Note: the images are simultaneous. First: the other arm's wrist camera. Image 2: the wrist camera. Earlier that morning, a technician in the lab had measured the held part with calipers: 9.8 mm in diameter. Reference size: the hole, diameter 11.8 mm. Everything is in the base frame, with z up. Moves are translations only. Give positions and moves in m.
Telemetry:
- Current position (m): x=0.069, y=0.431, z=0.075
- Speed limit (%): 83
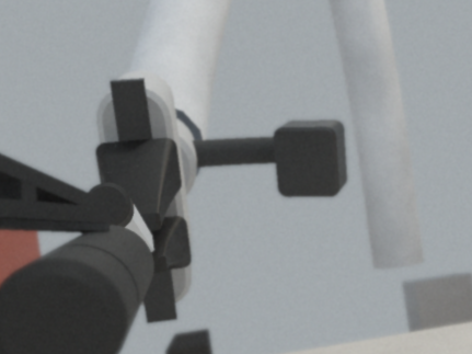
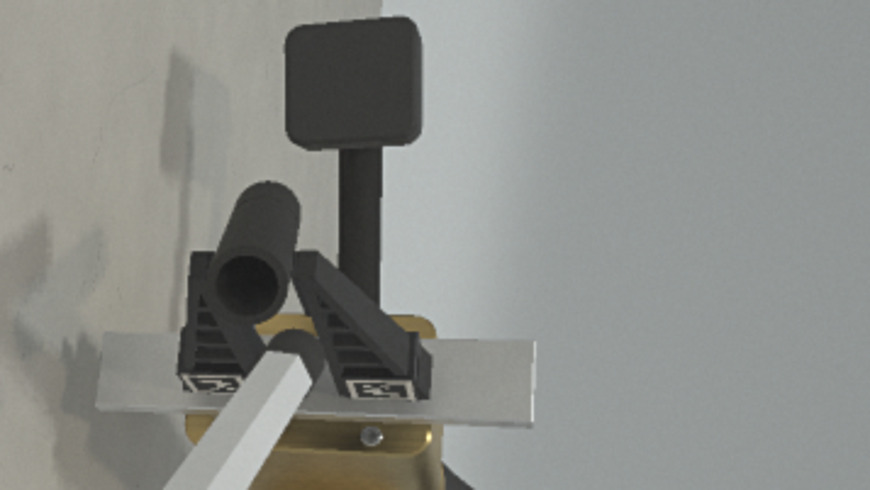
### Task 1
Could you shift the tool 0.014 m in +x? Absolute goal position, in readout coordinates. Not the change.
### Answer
x=0.083, y=0.431, z=0.075
